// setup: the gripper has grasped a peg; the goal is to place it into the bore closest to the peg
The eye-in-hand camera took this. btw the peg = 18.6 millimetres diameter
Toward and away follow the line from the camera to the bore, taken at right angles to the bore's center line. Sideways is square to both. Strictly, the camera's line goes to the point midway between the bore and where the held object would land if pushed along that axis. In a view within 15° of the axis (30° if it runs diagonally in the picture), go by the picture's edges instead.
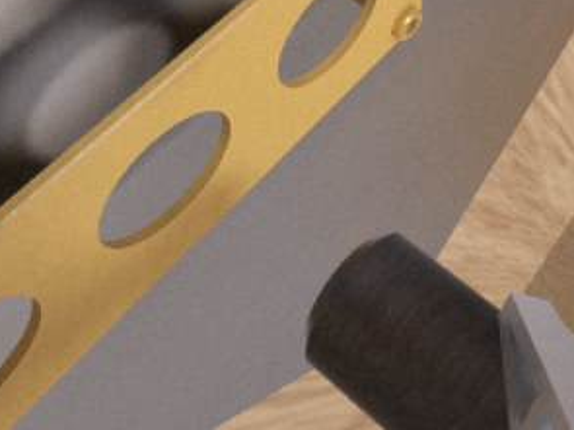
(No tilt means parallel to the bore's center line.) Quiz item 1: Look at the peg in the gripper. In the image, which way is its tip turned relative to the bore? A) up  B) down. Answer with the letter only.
B
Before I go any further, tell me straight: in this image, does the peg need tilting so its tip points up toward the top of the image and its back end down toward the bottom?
Yes
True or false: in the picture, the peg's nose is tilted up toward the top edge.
False
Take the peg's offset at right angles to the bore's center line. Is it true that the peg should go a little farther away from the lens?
Yes
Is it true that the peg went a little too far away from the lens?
No
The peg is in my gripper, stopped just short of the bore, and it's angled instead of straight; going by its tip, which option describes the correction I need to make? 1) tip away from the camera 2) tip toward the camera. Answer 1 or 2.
2
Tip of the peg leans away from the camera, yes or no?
Yes
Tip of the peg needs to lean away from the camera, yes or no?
No
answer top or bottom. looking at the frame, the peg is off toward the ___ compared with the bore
top
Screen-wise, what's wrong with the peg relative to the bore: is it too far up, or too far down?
It's too far up on the screen.
